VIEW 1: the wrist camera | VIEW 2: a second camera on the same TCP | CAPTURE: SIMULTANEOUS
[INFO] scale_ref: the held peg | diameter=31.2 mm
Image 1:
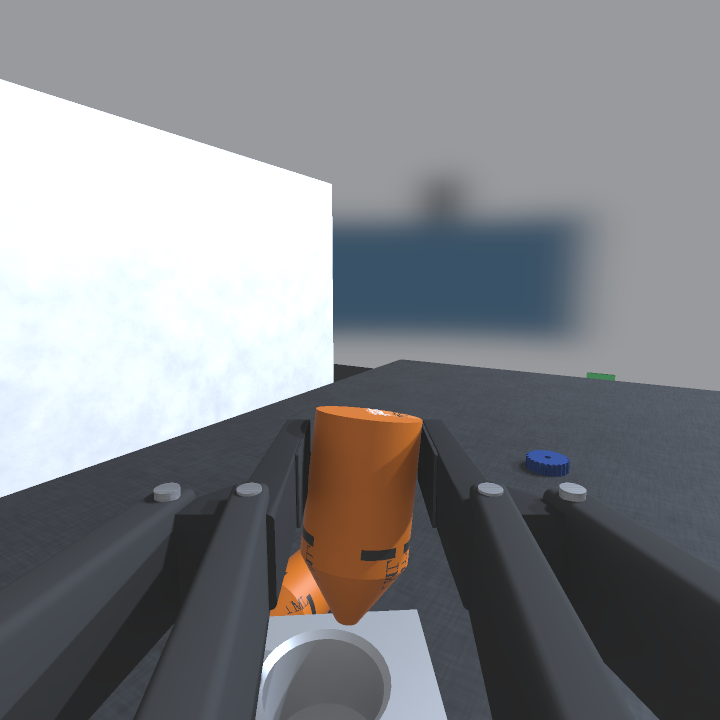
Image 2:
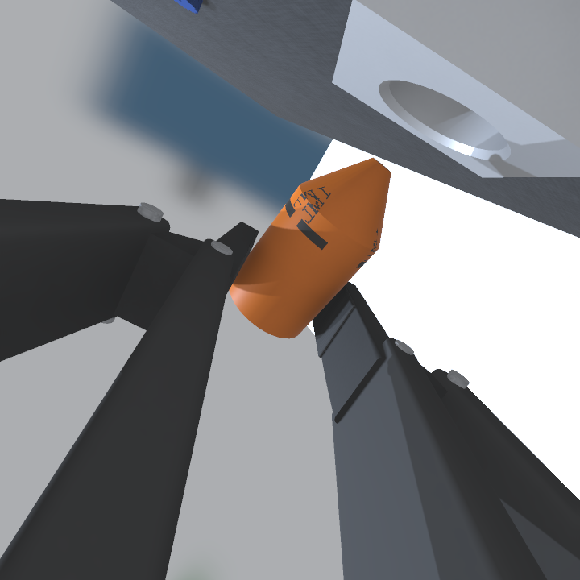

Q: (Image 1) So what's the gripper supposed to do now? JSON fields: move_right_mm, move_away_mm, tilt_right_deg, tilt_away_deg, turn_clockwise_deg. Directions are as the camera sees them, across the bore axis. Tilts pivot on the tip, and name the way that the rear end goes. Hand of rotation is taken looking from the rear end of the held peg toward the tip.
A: {"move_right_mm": -6.8, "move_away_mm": -4.0, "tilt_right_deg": -7, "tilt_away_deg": -10, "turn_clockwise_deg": 0}
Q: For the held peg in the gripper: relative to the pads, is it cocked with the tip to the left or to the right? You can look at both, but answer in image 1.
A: left
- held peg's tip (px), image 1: (346,618)
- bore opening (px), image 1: (323,680)
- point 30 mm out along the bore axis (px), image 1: (322,584)
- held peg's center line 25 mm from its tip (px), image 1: (356,531)
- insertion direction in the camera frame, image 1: [0.00, 0.99, 0.16]
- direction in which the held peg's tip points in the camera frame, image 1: [-0.11, 0.99, -0.03]
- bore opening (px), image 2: (440,123)
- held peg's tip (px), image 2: (382,164)
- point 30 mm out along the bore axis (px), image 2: (377,221)
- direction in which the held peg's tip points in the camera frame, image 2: [0.58, -0.70, -0.42]
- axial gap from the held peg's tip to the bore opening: 16.0 mm
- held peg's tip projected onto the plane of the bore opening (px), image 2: (415,111)
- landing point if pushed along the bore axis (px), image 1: (347,667)
